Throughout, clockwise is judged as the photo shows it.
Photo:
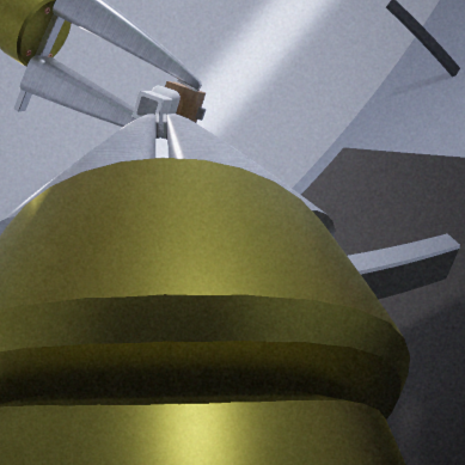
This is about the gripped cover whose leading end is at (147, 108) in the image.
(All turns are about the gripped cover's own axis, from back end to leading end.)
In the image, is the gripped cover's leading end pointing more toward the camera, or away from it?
toward

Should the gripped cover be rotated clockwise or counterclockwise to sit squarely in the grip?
clockwise
